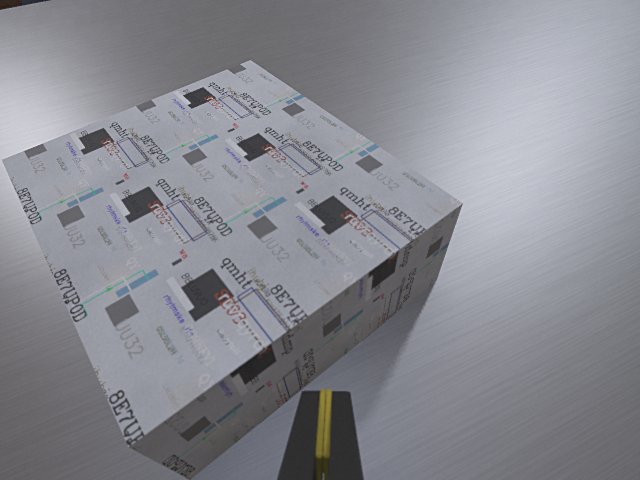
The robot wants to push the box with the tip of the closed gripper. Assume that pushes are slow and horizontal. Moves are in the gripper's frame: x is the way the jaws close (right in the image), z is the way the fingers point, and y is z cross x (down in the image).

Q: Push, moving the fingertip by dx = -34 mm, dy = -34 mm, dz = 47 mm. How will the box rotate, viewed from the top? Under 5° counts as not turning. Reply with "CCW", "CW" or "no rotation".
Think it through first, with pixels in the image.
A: The push goes from (326, 399) to (250, 260).
In the image, it goes mostly up.
The center of mass is at (227, 222). Projected to the push's height, it's at (218, 198).
The push's line passes through the center of mass.
Pushing up, through the center of mass, slides it with almost no turn.
Answer: no rotation
